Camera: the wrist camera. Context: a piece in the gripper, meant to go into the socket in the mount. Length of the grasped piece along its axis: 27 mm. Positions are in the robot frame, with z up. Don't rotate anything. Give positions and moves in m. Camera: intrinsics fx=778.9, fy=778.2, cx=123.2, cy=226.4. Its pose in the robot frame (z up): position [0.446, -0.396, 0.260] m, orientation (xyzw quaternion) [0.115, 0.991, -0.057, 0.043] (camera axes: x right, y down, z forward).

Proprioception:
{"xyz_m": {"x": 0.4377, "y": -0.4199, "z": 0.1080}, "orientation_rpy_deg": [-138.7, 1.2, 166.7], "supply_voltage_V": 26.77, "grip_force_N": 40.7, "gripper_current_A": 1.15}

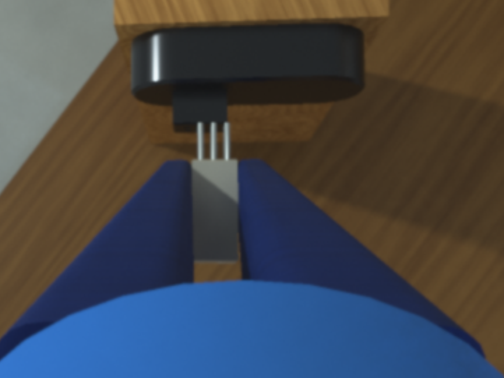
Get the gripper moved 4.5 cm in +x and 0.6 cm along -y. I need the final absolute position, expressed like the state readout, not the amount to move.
{"x": 0.4827, "y": -0.4259, "z": 0.1080}
